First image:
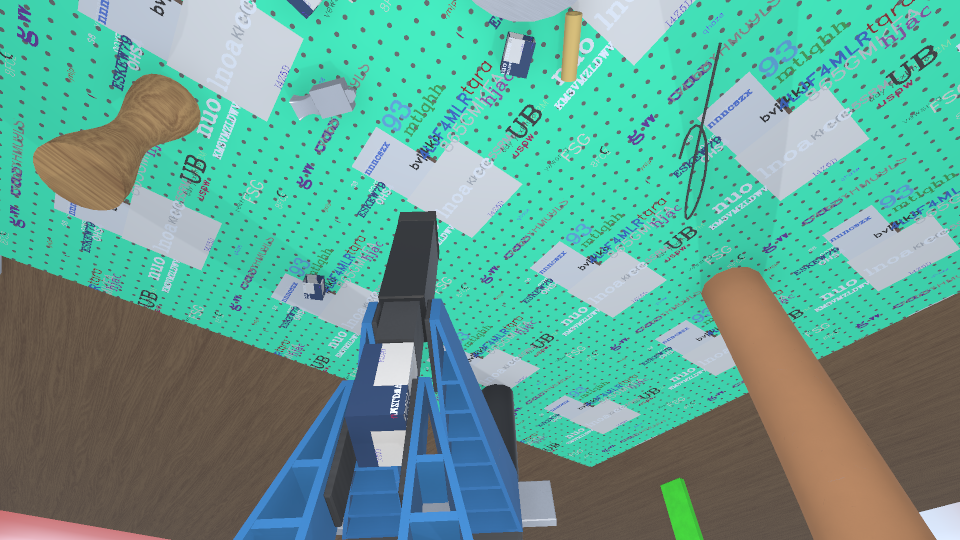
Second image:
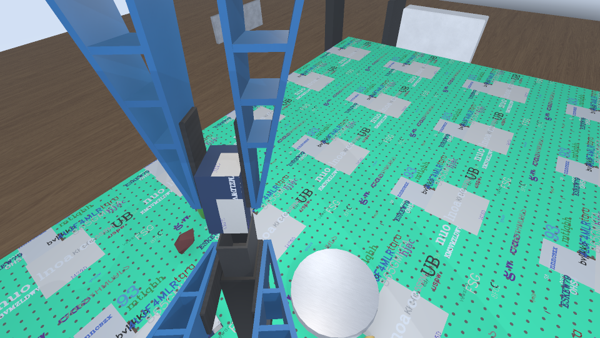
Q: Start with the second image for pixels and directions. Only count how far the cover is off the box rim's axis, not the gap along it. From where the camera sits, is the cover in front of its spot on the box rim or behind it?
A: behind
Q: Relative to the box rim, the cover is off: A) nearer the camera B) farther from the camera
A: B
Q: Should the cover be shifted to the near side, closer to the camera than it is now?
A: Yes
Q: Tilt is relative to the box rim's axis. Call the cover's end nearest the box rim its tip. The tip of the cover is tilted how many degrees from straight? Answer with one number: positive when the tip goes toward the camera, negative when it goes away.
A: +2°
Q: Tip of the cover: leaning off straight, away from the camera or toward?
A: Toward
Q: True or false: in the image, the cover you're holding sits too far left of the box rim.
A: False
